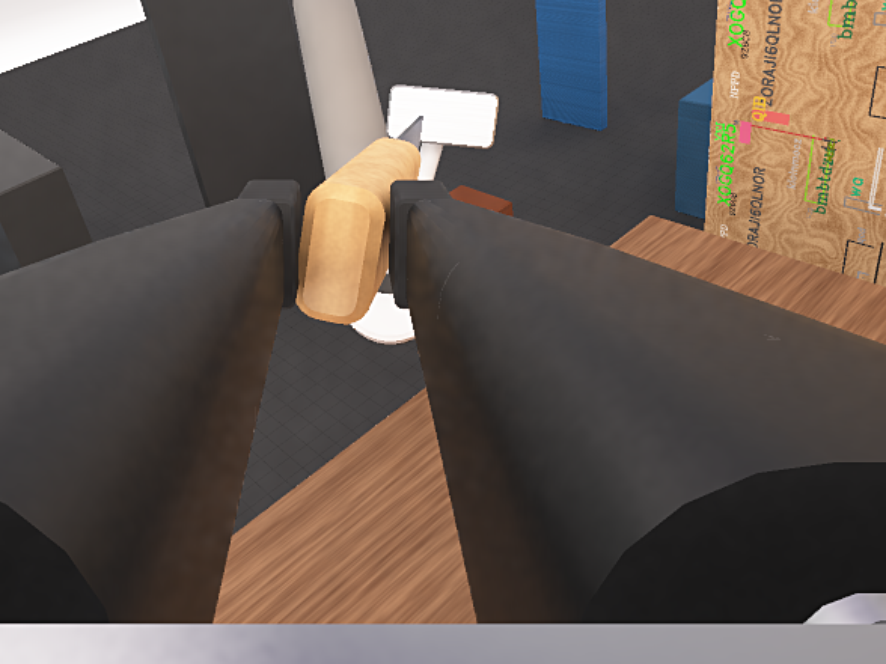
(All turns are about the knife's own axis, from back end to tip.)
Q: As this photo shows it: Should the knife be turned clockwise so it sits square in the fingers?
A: No
